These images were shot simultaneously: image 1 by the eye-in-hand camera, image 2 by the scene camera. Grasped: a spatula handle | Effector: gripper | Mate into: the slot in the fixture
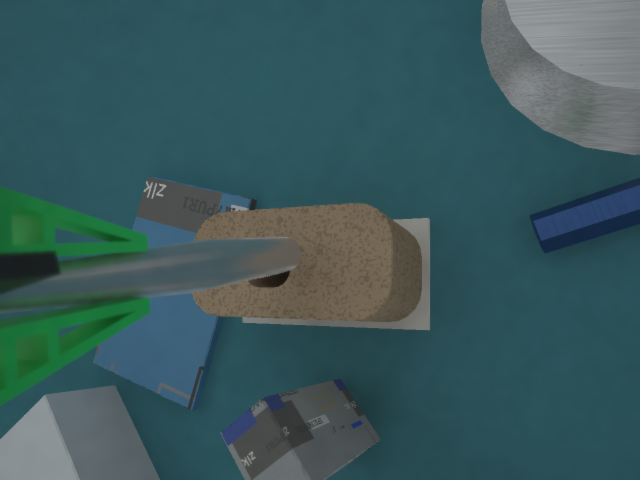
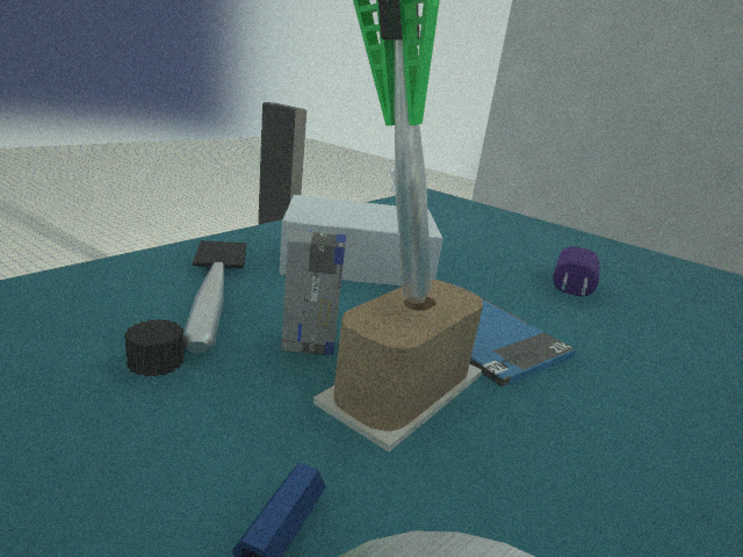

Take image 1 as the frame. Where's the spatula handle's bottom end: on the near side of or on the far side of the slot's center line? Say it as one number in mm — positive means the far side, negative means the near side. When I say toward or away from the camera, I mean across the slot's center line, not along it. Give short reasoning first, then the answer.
Image 1: leading end at (282, 255), slot at (267, 269)
Image 2: leading end at (417, 299), slot at (420, 302)
Let g be the gap along the axis, d the offset away from image 1's camera, and s the offset downward in image 1
s ≈ -5.1 mm
In image 1 it looks -3.7 mm out along the axis: 0.52 g + 0.86 d + 0.03 s = -3.7
In image 2 it looks 1.2 mm out along the axis: 0.91 g + 0.31 d + 0.28 s = 1.2
Solving: g = 5.4 mm, d = -7.4 mm
Answer: -7.4
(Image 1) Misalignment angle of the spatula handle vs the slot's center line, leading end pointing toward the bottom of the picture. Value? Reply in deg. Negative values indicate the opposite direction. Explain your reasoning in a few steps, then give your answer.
Leading end at (282, 255)
50 mm back along its center line: (187, 267)
If it were straight, that would be at (166, 223)
The difference has a component of 38.0 px toward the bottom of the picture
At about 4.95 px/mm, that's 38.0 / 4.95 = 7.7 mm
Its tail end leans asin(7.7 / 50) = 9° that way, so its leading end points toward the top of the picture
Answer: -9
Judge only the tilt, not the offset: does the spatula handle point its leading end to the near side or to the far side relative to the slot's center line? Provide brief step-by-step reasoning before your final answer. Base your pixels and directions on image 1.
Leading end at (282, 255)
50 mm back along its center line: (187, 267)
If it were straight, that would be at (166, 223)
The difference has a component of 27.8 px to the near side
At about 3.84 px/mm, that's 27.8 / 3.84 = 7.2 mm
Its tail end leans asin(7.2 / 50) = 8° that way, so its leading end points to the far side
Answer: far side
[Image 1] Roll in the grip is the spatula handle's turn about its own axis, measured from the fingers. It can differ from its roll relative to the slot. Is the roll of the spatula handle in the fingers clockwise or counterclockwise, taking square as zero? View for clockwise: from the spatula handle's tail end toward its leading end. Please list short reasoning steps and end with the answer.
Across its leading end, its midline runs from (280, 246) to (285, 265)
Square in the fingers, that would run from (282, 245) to (283, 265)
So it's rolled about 14° counterclockwise
Answer: counterclockwise
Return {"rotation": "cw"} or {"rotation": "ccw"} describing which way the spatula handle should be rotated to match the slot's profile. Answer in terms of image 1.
{"rotation": "cw"}
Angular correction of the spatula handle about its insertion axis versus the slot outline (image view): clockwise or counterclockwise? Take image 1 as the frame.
clockwise
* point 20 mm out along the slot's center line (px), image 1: (230, 261)
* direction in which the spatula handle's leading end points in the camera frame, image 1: [0.31, -0.02, 0.95]
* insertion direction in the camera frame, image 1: [0.41, 0.16, 0.90]
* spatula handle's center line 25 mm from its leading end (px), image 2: (414, 240)
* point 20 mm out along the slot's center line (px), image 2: (427, 258)
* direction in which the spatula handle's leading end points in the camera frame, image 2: [0.09, 0.93, 0.36]
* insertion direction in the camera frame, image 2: [-0.12, 0.91, 0.39]
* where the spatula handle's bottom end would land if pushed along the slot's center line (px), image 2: (415, 311)
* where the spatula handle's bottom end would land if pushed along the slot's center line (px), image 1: (291, 257)
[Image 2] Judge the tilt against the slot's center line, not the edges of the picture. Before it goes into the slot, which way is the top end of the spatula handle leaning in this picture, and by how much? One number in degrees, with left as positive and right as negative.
12°
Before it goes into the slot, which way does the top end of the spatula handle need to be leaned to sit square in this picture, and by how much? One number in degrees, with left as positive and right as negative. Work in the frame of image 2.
-12°
